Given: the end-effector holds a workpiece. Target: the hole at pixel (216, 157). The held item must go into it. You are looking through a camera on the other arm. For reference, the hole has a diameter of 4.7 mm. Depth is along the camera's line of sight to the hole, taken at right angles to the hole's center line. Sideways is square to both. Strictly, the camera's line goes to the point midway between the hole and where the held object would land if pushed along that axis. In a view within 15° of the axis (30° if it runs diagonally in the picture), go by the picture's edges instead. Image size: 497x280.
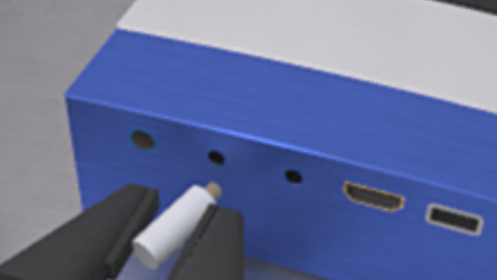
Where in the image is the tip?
(216, 188)

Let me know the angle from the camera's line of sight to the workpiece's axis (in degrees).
62.0

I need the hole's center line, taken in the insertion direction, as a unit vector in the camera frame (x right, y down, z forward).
[0.36, -0.73, 0.57]

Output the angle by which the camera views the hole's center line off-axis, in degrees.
46.0

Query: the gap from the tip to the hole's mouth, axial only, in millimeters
3.5

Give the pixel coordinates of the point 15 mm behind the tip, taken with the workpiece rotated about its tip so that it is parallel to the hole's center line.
(194, 226)

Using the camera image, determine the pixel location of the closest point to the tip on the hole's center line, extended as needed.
(211, 166)

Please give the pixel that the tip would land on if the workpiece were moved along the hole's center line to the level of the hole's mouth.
(221, 180)

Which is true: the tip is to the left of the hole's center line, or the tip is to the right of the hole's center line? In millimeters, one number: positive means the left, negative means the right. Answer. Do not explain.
-4.0

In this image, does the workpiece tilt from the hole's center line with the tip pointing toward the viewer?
Yes

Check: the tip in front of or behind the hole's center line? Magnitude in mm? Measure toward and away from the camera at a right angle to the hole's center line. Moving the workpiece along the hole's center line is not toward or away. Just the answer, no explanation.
6.7 mm behind

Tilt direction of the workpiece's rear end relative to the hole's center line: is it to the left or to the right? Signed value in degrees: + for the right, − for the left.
-15.7

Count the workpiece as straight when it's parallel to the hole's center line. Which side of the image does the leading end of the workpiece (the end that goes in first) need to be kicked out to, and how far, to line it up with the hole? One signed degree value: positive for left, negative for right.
15.7°
